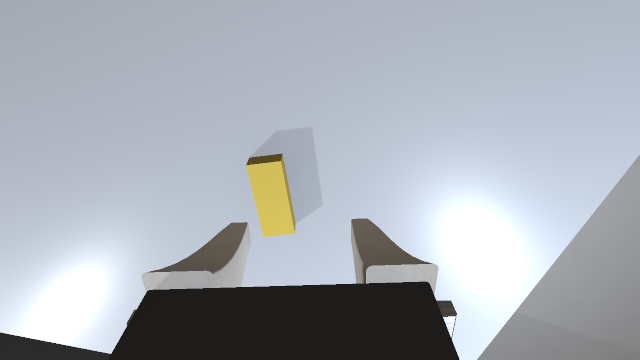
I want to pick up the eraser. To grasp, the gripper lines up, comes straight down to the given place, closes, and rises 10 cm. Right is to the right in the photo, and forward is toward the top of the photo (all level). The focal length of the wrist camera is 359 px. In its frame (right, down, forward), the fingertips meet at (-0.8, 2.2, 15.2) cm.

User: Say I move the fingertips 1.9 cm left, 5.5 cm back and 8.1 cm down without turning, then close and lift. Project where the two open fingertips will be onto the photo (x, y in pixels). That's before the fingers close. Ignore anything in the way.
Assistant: (248, 229) and (310, 227)

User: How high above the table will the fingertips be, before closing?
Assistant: 0.6 cm

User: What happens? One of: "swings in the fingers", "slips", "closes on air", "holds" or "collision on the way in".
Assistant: holds
